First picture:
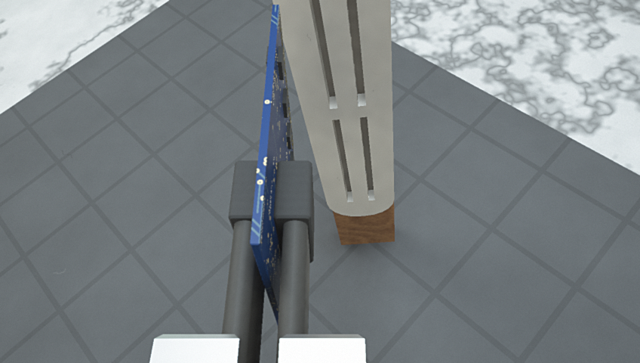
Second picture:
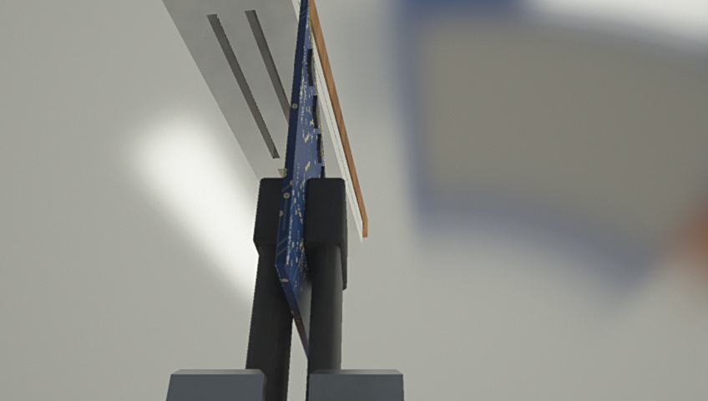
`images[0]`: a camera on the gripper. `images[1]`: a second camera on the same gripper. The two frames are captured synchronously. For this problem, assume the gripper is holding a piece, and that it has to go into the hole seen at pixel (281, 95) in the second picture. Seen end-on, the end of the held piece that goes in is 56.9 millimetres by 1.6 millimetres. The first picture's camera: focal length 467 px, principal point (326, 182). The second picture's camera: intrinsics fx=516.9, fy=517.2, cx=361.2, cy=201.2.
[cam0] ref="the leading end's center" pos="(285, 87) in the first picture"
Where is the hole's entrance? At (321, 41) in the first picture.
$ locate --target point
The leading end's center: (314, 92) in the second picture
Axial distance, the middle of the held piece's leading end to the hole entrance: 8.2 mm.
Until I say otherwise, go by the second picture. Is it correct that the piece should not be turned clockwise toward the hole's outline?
Yes
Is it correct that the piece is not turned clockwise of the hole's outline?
No
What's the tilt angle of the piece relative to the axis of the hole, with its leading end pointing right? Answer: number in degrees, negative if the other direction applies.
-1
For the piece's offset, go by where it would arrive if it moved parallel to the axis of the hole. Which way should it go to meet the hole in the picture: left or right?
Left
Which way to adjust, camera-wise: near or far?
Far.
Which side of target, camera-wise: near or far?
Near.
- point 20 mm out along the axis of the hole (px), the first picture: (322, 94)
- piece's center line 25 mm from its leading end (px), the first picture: (280, 158)
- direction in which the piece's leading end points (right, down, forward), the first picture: [0.00, -0.85, 0.53]
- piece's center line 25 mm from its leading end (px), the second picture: (309, 171)
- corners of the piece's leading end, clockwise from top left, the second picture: (301, 0), (308, 0), (324, 156), (319, 156)
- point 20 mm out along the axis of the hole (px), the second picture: (274, 151)
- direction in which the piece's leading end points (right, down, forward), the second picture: [0.00, -0.85, 0.53]
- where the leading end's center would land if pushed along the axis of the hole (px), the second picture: (316, 69)
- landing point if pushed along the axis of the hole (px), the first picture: (286, 67)
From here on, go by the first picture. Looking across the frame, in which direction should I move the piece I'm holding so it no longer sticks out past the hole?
To the right.
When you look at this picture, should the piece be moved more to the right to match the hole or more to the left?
right
